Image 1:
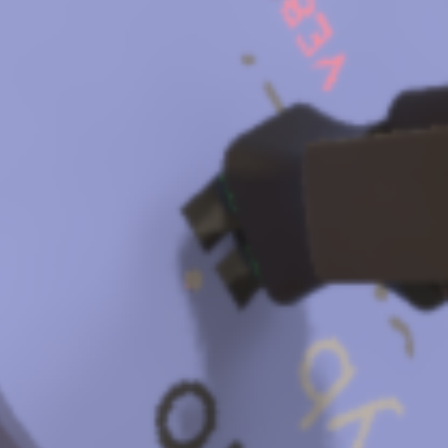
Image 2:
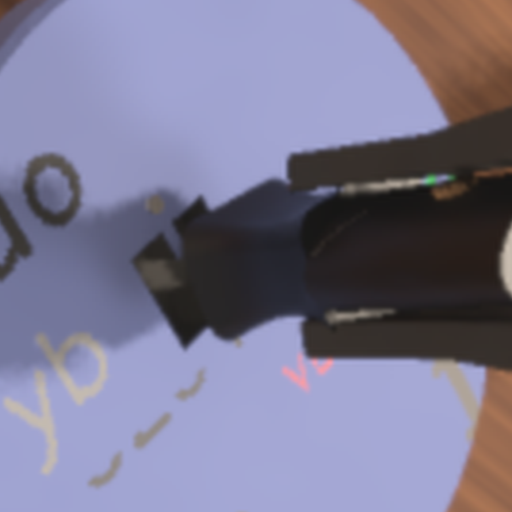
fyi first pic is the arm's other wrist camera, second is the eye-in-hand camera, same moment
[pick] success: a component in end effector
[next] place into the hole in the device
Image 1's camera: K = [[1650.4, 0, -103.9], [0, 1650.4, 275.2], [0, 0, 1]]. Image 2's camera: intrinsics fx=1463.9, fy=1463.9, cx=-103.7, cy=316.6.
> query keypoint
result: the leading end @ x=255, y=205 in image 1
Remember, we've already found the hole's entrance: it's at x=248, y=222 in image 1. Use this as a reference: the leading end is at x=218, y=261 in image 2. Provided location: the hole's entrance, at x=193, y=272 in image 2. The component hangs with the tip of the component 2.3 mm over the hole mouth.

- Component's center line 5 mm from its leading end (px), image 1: x=292, y=204
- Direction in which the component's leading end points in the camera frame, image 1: [-0.49, -0.01, 0.87]
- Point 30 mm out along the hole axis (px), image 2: x=412, y=263
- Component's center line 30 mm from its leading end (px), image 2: x=442, y=243
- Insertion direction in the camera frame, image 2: [-0.49, 0.00, 0.87]
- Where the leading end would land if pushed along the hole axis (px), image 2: x=203, y=262
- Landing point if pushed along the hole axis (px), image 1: x=238, y=206
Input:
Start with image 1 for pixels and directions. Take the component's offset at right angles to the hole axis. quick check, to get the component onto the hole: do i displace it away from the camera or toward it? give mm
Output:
away from the camera, 1.1 mm
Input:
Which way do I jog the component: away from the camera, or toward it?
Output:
away
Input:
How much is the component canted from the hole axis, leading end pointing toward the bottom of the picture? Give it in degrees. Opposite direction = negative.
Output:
-0.8
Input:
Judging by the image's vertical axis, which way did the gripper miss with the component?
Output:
Up
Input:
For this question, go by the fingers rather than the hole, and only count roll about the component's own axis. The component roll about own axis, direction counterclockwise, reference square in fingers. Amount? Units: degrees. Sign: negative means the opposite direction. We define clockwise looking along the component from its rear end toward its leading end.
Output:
18.7
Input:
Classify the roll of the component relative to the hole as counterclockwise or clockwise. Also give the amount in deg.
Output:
Clockwise, 12.2 deg
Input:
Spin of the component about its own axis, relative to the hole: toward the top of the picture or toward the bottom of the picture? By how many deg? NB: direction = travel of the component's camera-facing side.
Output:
Up, 12.2 deg
